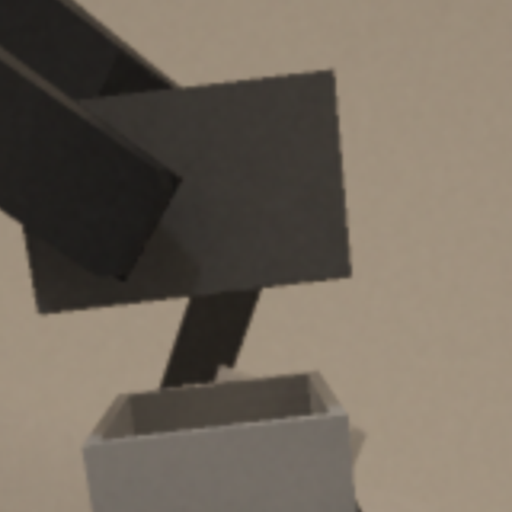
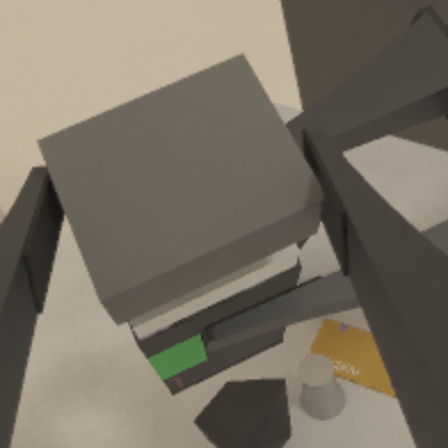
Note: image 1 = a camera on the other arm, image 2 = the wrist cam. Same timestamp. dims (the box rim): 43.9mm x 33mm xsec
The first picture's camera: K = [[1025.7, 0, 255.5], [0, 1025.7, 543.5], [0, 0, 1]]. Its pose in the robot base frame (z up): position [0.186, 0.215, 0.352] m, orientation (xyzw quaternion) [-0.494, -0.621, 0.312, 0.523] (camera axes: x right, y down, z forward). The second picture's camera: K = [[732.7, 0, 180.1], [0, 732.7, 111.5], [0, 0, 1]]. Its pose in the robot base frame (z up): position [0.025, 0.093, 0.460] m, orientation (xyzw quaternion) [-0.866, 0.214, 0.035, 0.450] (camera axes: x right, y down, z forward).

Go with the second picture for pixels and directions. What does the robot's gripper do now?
It's lined up and straight, so push it straight on.

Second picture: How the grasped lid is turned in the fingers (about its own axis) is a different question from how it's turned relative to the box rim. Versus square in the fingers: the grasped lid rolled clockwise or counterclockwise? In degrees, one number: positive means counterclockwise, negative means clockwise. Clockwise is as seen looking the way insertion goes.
+18

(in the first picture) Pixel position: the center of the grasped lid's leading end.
[200, 286]

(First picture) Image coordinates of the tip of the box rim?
[216, 402]

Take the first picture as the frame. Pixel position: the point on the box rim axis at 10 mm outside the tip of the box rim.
[207, 332]

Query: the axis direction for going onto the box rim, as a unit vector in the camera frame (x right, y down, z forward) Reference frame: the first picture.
[0.12, 0.95, 0.29]

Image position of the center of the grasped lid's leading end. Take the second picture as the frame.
[184, 206]

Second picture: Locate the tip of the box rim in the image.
[188, 228]

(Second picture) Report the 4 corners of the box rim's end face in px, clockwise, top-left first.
[83, 208], [238, 139], [299, 250], [132, 328]

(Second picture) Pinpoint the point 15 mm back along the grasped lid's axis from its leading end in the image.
[179, 181]

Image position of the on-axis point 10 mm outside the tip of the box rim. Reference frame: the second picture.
[185, 215]

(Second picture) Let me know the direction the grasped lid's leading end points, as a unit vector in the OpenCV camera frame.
[0.07, 0.46, 0.88]

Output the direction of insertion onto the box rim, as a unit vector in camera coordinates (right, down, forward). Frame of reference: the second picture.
[0.07, 0.46, 0.89]

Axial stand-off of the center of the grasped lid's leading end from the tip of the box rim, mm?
16 mm

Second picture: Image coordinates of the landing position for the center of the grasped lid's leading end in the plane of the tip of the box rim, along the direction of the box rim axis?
[189, 229]

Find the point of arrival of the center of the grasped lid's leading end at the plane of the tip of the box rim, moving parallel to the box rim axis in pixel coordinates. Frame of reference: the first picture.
[215, 403]
